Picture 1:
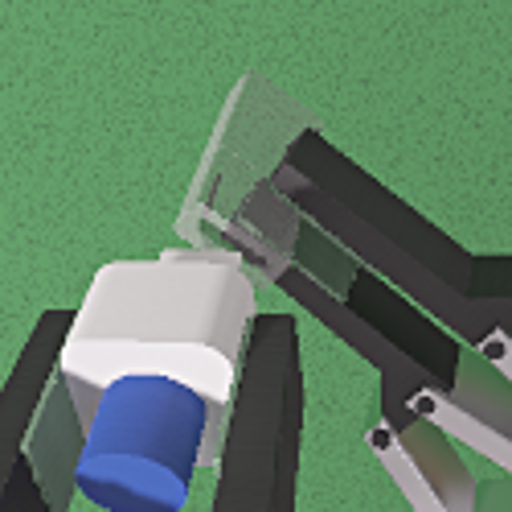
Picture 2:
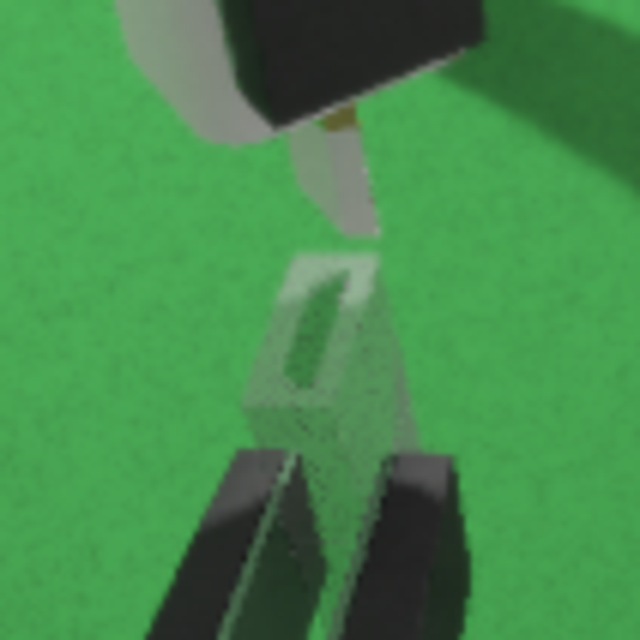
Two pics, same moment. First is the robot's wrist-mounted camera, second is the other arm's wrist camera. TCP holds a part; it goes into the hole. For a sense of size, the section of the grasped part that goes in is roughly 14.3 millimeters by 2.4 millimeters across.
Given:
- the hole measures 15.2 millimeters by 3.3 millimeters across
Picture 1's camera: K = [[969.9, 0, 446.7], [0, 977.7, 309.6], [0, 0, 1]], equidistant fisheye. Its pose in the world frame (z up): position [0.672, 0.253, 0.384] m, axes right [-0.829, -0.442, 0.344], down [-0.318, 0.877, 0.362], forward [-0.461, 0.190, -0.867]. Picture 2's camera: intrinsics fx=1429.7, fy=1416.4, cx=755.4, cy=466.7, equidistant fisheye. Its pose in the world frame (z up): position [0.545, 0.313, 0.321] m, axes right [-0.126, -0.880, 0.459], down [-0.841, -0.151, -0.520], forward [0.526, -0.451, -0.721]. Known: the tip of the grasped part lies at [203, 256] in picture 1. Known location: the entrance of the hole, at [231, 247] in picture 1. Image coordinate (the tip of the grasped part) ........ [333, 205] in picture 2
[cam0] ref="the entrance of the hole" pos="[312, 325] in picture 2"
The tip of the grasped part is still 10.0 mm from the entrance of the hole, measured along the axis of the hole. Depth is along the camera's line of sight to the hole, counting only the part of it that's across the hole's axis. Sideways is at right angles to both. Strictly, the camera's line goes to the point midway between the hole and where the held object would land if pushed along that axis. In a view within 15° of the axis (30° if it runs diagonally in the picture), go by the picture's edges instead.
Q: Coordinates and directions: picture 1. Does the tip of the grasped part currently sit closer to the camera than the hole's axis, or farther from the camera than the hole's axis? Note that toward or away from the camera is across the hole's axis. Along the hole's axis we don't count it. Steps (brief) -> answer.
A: Picture 1: tip at [203, 256], hole at [231, 247]
Picture 2: tip at [333, 205], hole at [312, 325]
Let g be the gap along the axis, d the offset away from picture 1's camera, and s the offset to the right in picture 1
s ≈ -4.2 mm
In picture 1 it looks 2.8 mm out along the axis: 0.62 g + 0.78 d + 0.02 s = 2.8
In picture 2 it looks 4.6 mm across the axis (right is positive): -1.0 d - 0.09 s = 4.6
Solving: g = 10.0 mm, d = -4.2 mm
Answer: closer
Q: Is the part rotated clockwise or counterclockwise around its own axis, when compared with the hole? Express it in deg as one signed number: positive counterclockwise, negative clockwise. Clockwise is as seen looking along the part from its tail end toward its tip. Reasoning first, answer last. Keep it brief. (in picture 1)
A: Across its tip, its midline runs from [166, 255] to [241, 256]
Matched to the hole, that would run from [171, 234] to [235, 276]
So it's rolled about 41° counterclockwise
Answer: 41
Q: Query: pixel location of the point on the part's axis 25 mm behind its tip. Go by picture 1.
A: [170, 356]
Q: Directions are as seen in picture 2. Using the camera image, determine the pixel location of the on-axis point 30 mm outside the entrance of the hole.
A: [244, 52]
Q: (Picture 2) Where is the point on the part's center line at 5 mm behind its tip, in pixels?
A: [323, 161]
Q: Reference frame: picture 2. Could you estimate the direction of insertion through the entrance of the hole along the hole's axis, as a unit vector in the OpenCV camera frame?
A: [-0.02, 0.66, 0.75]
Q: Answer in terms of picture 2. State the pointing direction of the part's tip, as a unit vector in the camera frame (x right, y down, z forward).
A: [-0.02, 0.66, 0.75]
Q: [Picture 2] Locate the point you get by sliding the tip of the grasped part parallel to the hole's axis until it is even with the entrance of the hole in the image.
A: [351, 287]
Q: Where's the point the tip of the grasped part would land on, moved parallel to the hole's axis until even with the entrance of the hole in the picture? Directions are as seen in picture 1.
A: [215, 222]
